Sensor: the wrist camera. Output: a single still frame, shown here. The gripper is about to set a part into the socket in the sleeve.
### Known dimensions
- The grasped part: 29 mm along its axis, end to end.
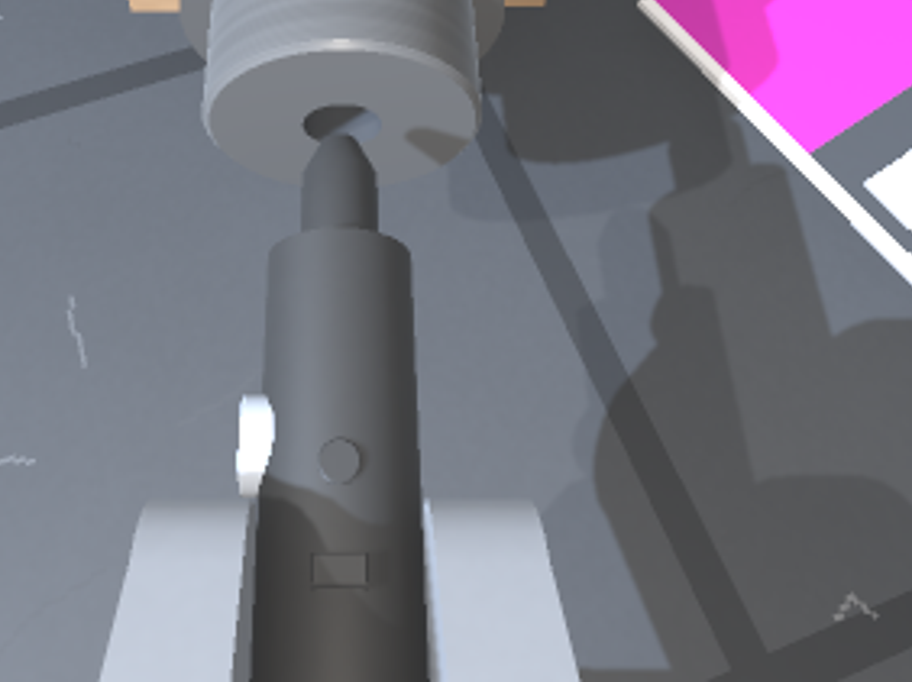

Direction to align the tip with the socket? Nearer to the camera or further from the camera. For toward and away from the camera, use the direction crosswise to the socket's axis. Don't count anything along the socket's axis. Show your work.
Tip at (339, 143), socket at (342, 125)
Gap along the axis ≈ 2.8 mm
Pushed straight in, it lands at (339, 98)
Its miss has a component of 26.8 px nearer to the camera
Scale that way ≈ 9.24 px/mm
Offset = 26.8 / 9.24 = 2.9 mm
So: Further
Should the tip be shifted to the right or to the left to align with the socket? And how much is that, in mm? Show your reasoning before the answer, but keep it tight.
Tip at (339, 143), socket at (342, 125)
Gap along the axis ≈ 2.8 mm
Pushed straight in, it lands at (339, 98)
Its miss has a component of 2.8 px to the left
Scale that way ≈ 17.53 px/mm
Offset = 2.8 / 17.53 = 0.2 mm
So: Right, 0.2 mm
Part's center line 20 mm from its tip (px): (339, 552)
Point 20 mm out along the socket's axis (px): (343, 500)
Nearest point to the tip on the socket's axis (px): (342, 169)
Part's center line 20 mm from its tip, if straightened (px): (339, 552)
